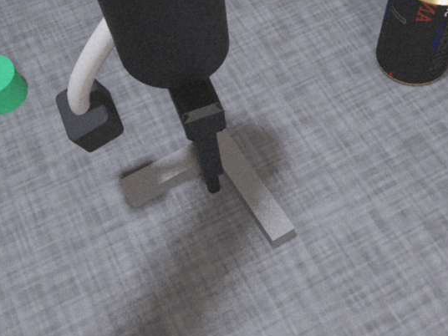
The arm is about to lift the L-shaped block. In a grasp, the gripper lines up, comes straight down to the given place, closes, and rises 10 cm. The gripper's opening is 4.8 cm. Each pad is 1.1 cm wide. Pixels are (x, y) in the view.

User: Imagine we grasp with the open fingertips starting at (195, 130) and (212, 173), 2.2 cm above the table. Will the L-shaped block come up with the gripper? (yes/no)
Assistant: no
